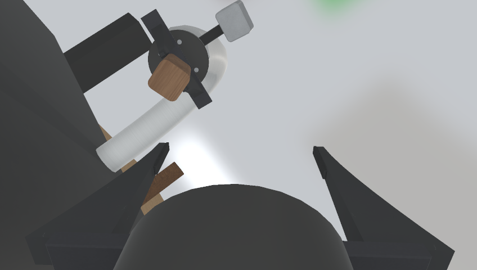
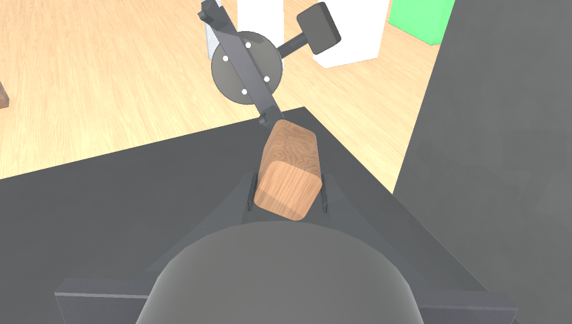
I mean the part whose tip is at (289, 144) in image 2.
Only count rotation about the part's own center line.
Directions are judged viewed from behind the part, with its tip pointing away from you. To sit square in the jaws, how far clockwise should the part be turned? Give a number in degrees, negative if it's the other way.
-23.5
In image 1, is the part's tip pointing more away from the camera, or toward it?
toward
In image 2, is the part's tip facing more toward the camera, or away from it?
away
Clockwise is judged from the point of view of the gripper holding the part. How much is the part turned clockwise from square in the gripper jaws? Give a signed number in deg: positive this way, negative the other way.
23.5
